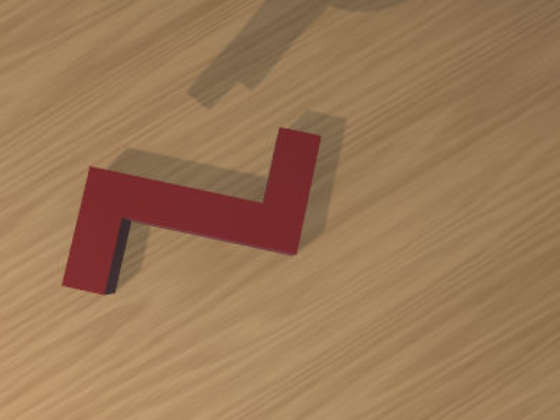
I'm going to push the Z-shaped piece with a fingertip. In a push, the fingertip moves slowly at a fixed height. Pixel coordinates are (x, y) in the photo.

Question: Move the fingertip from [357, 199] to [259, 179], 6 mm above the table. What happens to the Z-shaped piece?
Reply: It slides, and turns counterclockwise by about 10° (seen from above).
